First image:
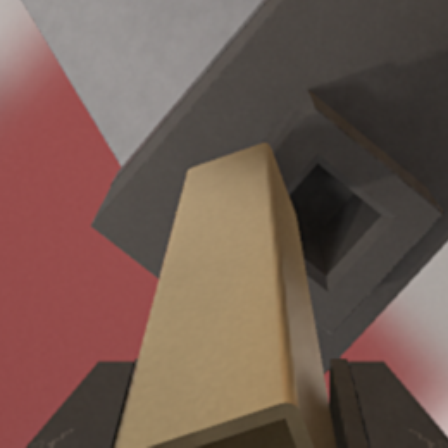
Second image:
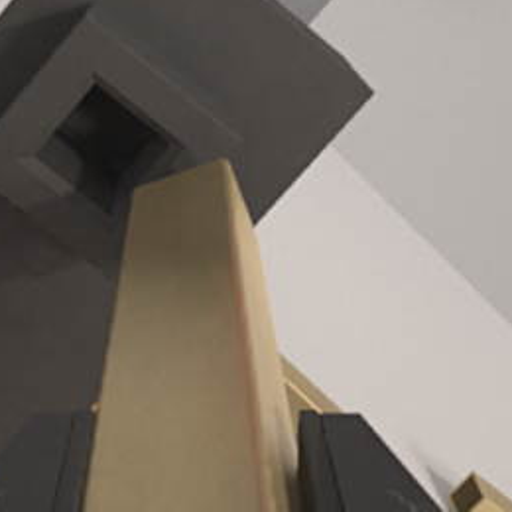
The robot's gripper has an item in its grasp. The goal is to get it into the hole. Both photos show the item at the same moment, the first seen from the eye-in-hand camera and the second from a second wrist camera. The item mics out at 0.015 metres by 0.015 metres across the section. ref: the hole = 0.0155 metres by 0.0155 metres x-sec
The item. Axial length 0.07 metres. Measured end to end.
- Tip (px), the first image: (241,195)
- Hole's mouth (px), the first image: (323,223)
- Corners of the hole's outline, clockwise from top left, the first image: (318,165), (383,218), (327,280), (262,228)
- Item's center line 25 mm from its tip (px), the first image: (240,258)
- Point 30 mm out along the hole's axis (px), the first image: (345,309)
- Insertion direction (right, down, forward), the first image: [0.00, -0.15, 0.99]
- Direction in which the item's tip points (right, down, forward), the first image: [0.01, -0.12, 0.99]
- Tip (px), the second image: (196,217)
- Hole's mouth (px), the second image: (101,153)
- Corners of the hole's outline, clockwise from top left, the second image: (93,84), (171,147), (109,219), (31,159)
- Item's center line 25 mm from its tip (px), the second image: (197,303)
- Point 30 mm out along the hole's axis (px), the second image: (74,231)
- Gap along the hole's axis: 6.7 mm
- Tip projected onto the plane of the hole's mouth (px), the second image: (196,201)
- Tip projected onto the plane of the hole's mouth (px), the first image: (242,182)
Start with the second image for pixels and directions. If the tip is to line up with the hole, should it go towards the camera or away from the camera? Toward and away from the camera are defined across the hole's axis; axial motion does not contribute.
Towards
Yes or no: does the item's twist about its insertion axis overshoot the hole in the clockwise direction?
Yes
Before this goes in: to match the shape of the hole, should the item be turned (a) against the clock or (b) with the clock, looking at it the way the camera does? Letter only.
a
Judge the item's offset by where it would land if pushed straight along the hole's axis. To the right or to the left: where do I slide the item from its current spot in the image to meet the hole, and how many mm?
To the left, 15.8 mm
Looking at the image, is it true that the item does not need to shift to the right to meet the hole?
Yes
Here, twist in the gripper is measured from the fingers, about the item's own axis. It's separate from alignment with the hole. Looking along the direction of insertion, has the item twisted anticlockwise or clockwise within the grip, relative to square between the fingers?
anticlockwise
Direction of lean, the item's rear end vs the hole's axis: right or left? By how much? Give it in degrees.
1 deg right
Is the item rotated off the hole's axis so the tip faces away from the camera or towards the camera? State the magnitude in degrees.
1 deg towards
